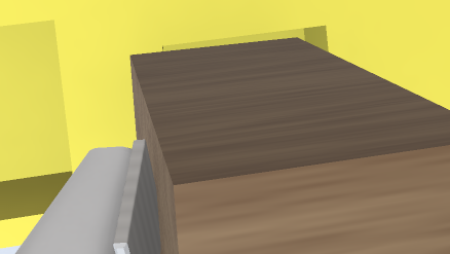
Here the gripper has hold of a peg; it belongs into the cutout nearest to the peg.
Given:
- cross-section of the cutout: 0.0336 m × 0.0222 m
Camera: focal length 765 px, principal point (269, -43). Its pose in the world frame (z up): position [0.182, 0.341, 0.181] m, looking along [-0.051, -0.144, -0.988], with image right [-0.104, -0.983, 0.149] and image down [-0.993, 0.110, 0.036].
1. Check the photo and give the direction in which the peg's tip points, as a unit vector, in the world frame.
[0.00, 0.08, -1.00]
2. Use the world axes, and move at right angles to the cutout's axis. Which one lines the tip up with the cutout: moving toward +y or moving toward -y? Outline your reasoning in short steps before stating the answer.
Move to the right ≈ 6.9 mm, along [-0.11, -0.99, 0.00]
Move toward the bottom of the picture ≈ -0.9 mm, along [-0.99, 0.11, 0.00]
y: 6.9 × -0.99 + -0.9 × 0.11 = -6.9 mm
Answer: -y
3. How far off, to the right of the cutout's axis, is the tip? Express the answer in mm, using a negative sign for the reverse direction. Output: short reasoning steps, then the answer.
Tip at (219, 100), cutout at (251, 89)
Gap along the axis ≈ 5.3 mm
Pushed straight in, it lands at (217, 95)
Its miss has a component of 33.7 px to the left
Scale that way ≈ 4.91 px/mm
Offset = 33.7 / 4.91 = 6.9 mm
Answer: -6.9
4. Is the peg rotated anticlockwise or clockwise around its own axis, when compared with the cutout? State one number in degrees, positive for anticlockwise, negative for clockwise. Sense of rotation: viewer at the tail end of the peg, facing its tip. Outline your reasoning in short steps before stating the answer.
Across its tip, its midline runs from (134, 111) to (300, 90)
Matched to the cutout, that would run from (134, 114) to (300, 88)
So it's rolled about 2° clockwise
Answer: -2
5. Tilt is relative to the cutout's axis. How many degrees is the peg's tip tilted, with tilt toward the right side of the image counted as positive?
-5°
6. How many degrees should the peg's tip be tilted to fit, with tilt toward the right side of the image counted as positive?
5°
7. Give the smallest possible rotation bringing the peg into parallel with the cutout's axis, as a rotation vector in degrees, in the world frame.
[-5, 0, 0]
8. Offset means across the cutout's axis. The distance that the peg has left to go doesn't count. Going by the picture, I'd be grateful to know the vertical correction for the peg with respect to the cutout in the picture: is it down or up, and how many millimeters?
Up, 0.9 mm
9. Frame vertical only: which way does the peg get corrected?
Toward the top
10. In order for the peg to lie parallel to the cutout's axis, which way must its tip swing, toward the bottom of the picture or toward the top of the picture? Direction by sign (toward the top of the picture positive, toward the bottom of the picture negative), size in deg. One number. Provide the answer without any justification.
1
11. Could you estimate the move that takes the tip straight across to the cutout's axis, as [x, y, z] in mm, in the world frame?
[0.2, -6.9, 0.0]
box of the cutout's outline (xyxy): [162, 25, 336, 155]
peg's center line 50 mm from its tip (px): (281, 179)
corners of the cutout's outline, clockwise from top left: (162, 46), (325, 25), (336, 131), (174, 155)
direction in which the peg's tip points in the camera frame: [-0.23, -0.02, 0.97]
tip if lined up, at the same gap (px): (254, 94)
